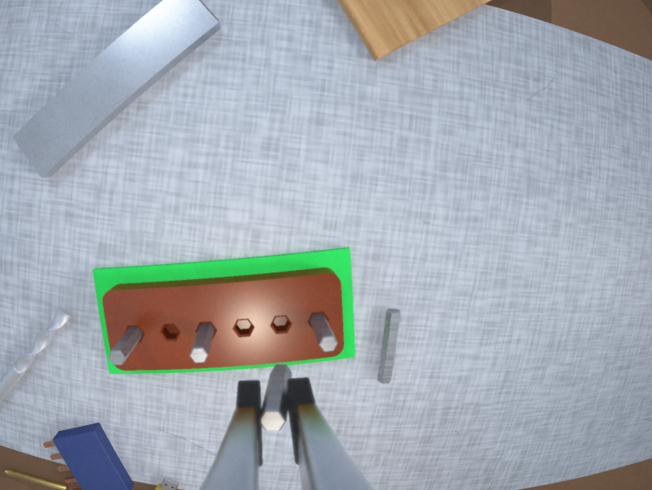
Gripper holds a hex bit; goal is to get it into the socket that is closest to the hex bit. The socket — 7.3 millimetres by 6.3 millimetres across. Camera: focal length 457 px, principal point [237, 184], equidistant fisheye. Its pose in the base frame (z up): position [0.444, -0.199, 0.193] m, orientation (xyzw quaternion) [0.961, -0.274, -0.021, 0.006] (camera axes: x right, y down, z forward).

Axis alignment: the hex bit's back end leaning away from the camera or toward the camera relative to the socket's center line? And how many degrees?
toward, 5°
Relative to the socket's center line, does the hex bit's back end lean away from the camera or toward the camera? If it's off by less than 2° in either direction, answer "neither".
toward
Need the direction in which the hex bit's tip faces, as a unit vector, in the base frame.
[0.06, -0.13, -0.99]
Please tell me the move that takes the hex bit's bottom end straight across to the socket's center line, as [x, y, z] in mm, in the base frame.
[2.6, -0.3, 0.0]
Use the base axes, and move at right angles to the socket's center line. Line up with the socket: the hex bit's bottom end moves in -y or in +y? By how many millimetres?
-y, 0.3 mm
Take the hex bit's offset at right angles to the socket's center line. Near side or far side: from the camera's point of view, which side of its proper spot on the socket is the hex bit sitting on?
Far side
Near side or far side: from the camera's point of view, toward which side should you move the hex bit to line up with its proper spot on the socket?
Near side
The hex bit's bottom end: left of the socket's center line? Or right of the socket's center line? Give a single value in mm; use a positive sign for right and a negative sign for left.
-2.5
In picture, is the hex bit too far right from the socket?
No
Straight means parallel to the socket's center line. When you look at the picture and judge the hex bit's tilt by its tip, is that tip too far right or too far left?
The tip is too far right.
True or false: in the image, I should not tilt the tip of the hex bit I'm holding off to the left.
False
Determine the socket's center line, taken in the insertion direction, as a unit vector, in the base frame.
[0.00, 0.00, -1.00]
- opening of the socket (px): [281, 324]
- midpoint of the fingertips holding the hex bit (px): [274, 393]
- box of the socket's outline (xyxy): [272, 317, 289, 332]
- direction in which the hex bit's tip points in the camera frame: [0.15, 0.05, 0.99]
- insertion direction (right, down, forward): [0.04, -0.02, 1.00]
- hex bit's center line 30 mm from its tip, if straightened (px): [287, 420]
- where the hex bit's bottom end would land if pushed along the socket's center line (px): [275, 327]
